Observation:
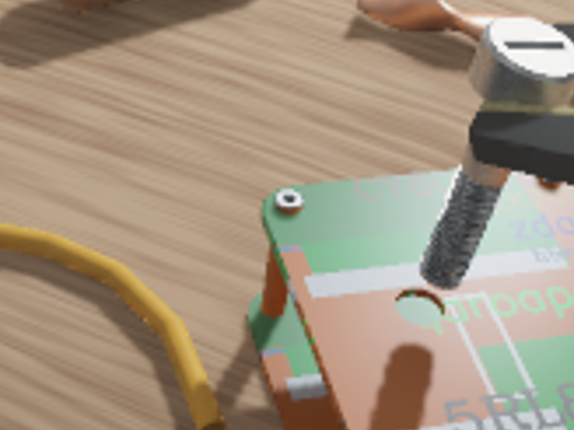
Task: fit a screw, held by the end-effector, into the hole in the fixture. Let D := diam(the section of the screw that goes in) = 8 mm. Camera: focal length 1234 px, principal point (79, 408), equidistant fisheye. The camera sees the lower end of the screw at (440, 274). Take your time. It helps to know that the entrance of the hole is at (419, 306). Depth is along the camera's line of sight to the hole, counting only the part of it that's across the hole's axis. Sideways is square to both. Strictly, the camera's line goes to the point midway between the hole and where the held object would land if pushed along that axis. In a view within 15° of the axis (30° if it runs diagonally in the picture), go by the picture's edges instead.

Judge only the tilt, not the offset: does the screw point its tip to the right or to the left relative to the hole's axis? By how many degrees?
left, 5.8°
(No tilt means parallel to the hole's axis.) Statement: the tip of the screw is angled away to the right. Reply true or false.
false
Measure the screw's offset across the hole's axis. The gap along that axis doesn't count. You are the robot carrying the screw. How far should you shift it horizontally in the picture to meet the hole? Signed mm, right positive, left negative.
-1.8 mm
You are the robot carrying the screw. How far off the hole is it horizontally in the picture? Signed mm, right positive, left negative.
+1.8 mm
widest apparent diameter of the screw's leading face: 46 px
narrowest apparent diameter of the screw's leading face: 30 px
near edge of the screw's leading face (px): (436, 289)
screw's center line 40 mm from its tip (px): (519, 85)
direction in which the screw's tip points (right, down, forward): [-0.09, 0.60, 0.79]
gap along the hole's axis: 9.0 mm
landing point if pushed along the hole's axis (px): (429, 310)
